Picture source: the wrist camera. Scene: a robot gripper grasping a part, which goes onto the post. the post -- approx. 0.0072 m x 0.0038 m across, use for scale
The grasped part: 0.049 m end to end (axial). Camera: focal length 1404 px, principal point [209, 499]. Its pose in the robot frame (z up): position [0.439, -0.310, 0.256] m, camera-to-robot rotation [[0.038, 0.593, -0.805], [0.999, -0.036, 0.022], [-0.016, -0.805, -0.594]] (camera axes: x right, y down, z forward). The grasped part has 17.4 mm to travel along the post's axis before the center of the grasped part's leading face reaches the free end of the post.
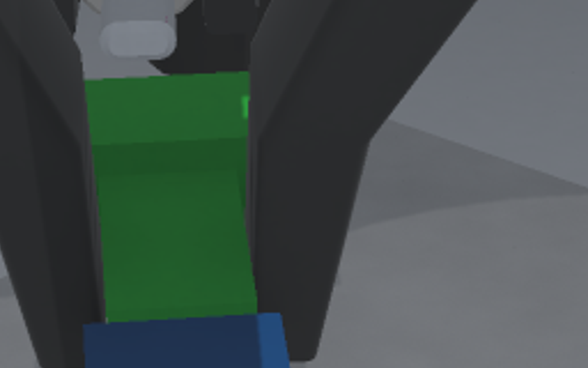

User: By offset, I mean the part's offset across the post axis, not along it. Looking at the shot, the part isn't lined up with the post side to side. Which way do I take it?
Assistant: Left
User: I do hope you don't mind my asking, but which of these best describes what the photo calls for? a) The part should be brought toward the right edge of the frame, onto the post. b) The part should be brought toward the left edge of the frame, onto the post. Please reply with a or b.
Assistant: b
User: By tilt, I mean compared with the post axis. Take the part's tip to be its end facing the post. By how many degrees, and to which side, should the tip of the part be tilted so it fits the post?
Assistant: 2.9° to the right
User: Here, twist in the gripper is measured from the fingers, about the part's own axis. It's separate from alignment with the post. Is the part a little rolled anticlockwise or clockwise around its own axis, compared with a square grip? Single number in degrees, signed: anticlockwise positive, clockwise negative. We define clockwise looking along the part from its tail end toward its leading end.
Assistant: -0.7
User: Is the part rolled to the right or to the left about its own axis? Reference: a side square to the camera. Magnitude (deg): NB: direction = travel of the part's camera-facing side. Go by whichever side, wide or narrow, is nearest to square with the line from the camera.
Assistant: 3.7 deg right
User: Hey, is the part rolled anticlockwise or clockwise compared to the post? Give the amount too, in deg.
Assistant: 0.4 deg clockwise
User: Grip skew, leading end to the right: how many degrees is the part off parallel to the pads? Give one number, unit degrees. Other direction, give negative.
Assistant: -2.6
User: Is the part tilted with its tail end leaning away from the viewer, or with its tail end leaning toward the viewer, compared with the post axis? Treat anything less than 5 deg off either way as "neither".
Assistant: Away
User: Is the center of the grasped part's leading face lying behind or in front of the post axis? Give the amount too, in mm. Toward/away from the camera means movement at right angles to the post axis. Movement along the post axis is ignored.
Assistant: 1.0 mm behind
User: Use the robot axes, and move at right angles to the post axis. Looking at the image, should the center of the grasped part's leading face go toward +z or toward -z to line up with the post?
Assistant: +z
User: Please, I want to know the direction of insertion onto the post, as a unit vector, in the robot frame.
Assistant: [-1.00, 0.00, 0.07]
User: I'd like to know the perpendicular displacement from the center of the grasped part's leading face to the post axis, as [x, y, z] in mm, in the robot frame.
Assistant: [0.1, -1.8, 1.0]
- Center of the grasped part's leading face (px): [160, 138]
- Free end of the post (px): [138, 44]
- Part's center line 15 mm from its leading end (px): [173, 254]
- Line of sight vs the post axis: 22.6 deg
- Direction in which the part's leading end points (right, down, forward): [-0.09, -0.76, 0.64]
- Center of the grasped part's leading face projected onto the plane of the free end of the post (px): [157, 54]
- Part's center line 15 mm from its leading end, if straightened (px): [163, 228]
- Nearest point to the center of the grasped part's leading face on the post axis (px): [138, 128]
